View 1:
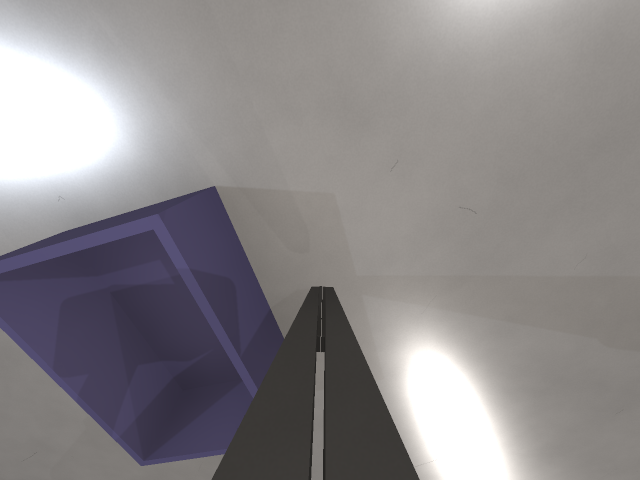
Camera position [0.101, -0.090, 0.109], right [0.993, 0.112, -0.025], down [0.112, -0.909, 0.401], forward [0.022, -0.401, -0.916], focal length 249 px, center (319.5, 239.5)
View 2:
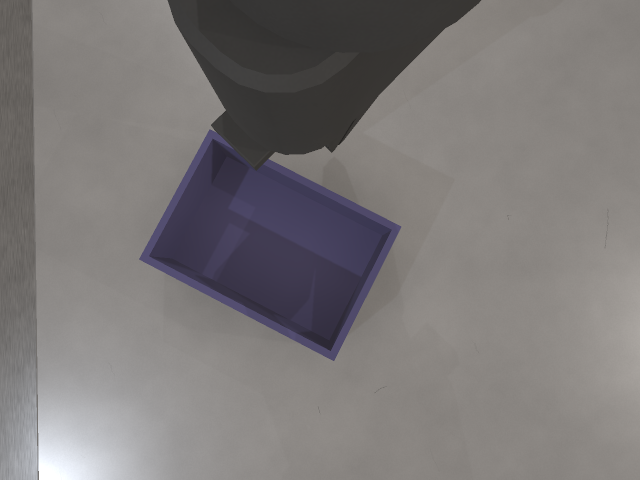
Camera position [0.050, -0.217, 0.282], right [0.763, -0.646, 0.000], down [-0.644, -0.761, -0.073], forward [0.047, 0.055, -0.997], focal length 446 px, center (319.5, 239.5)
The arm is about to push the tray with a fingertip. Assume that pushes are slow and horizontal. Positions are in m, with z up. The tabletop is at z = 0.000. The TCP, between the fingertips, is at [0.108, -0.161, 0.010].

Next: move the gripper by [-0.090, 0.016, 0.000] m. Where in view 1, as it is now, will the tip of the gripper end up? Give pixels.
[125, 242]

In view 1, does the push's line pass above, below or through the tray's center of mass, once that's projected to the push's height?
Above it

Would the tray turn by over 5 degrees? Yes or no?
Yes
